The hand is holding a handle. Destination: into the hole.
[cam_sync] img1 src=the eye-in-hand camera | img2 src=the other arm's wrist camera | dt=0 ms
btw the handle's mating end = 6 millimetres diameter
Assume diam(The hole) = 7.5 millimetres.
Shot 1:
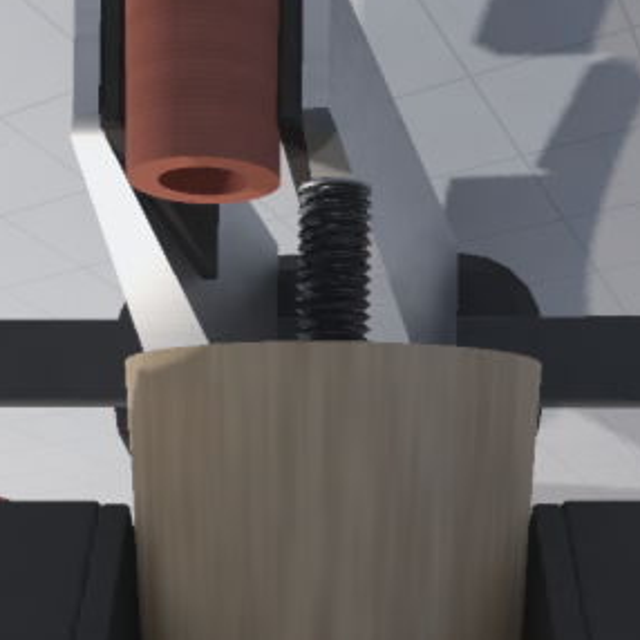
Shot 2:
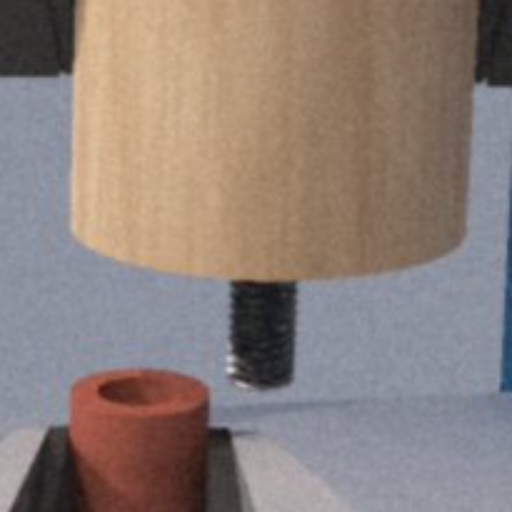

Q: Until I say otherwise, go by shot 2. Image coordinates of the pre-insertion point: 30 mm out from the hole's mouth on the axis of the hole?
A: [143, 29]

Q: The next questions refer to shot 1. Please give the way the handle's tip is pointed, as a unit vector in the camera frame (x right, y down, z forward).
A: [0.01, -1.00, -0.09]

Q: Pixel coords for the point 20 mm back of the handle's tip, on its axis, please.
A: [332, 443]

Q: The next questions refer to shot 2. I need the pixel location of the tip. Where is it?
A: [260, 380]

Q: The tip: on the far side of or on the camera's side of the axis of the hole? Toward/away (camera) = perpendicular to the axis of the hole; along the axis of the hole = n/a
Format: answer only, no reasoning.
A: far side

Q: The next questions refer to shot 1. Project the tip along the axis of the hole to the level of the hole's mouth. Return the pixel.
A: [334, 175]

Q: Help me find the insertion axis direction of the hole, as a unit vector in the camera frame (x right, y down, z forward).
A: [0.00, -1.00, -0.06]

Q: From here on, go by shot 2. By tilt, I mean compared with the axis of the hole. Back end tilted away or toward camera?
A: toward

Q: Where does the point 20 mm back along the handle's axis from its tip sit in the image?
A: [269, 149]

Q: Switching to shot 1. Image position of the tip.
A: [334, 186]

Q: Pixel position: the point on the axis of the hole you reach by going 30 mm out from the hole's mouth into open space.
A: [206, 558]

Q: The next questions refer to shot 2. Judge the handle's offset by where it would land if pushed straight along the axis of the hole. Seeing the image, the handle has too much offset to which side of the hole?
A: The right

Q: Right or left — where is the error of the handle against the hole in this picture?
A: Right

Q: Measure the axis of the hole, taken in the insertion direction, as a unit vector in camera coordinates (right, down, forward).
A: [-0.01, 0.92, 0.39]

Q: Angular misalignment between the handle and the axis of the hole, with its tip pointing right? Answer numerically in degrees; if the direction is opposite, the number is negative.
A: 1

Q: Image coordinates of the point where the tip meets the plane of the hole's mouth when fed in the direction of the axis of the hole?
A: [260, 389]

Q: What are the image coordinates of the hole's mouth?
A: [139, 390]

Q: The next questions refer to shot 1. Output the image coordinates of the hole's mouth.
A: [204, 181]

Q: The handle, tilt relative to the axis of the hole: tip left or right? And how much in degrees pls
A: 0°

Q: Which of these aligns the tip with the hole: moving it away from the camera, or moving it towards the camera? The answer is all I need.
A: away

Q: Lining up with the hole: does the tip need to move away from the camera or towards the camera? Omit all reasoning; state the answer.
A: away
